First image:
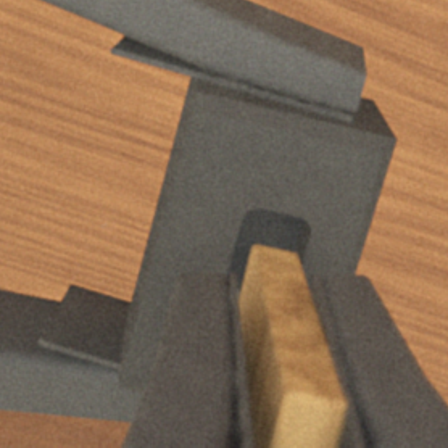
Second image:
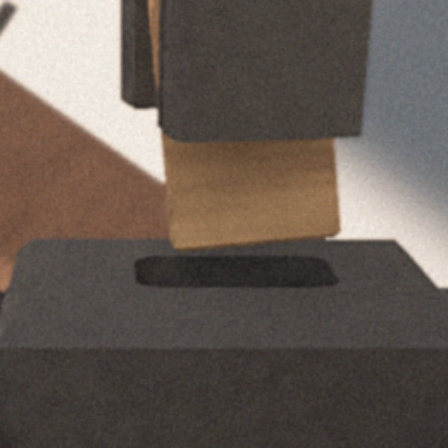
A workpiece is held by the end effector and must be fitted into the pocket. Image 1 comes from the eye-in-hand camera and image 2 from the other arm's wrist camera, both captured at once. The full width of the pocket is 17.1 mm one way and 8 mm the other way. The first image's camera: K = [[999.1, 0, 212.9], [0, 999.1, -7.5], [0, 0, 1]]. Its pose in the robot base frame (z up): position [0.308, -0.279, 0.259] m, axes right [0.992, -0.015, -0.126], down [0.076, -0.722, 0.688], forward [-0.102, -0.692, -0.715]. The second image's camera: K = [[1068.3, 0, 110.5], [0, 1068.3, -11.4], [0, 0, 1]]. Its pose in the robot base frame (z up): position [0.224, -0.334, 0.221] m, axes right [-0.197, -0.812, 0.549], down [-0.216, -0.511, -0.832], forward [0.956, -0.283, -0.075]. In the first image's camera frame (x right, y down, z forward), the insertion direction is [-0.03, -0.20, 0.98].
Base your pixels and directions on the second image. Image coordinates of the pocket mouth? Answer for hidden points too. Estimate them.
[234, 270]
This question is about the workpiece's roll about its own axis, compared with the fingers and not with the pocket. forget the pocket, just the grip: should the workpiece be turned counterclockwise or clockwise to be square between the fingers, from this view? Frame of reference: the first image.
counterclockwise
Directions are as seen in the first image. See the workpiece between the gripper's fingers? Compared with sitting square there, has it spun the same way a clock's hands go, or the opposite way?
It has spun the same way as a clock's hands, by 12.0°.
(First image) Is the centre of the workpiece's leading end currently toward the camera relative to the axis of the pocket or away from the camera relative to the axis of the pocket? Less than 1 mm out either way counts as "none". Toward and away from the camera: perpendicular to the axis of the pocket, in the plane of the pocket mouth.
Away
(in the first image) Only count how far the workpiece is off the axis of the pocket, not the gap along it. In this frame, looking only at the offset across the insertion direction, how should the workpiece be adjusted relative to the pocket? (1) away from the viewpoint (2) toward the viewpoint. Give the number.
2
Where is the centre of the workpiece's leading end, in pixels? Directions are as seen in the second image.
[254, 237]
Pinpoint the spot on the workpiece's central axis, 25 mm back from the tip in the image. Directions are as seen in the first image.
[285, 431]
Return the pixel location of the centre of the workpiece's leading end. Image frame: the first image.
[260, 308]
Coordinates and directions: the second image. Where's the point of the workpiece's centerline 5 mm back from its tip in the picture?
[249, 180]
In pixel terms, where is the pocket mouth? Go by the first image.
[261, 281]
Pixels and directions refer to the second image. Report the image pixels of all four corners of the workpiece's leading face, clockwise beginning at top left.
[175, 236], [325, 222], [335, 237], [179, 252]
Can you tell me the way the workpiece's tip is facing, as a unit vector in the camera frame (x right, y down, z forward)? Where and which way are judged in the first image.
[-0.04, -0.11, 0.99]
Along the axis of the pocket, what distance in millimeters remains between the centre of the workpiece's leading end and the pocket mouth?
2.9 mm
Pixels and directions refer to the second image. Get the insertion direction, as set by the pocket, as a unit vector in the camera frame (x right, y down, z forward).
[0.00, 1.00, 0.07]
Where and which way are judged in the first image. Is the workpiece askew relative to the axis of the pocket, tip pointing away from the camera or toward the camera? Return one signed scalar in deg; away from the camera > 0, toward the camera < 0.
5.3
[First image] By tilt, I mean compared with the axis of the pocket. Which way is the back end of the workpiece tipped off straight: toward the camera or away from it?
The back end is tipped toward the camera.
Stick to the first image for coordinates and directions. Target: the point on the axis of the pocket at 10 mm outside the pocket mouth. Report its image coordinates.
[268, 328]
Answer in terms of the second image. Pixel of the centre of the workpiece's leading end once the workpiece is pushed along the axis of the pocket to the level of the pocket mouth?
[253, 270]
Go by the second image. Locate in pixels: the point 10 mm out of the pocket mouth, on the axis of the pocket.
[235, 156]
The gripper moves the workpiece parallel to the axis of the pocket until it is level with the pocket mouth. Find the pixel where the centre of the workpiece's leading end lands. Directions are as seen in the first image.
[258, 294]
